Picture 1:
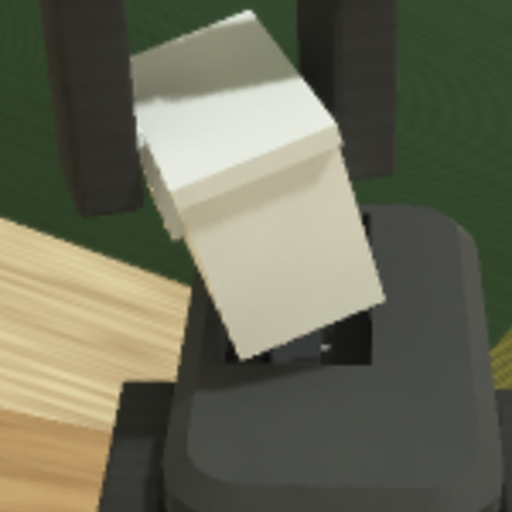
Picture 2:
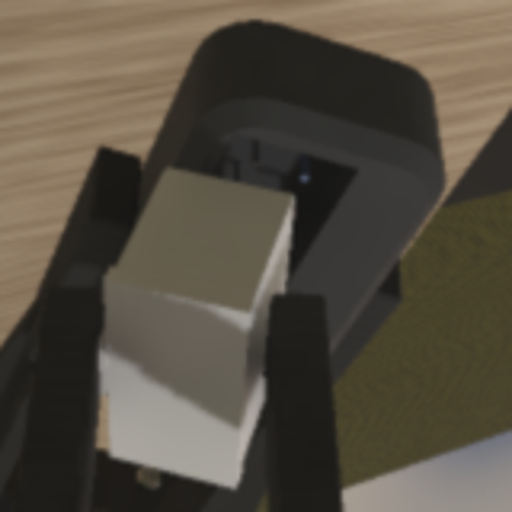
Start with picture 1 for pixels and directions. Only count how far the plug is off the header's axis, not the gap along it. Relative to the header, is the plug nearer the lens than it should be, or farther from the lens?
Nearer
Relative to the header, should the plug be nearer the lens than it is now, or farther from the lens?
Farther
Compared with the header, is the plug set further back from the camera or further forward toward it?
Further forward
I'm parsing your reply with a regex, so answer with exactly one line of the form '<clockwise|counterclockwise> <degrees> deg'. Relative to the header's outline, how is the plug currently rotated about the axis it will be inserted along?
counterclockwise 18.8 deg
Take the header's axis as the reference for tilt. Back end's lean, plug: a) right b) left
b
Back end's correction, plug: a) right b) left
a
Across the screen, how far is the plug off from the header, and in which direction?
2 mm to the left
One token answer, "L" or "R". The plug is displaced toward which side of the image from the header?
L
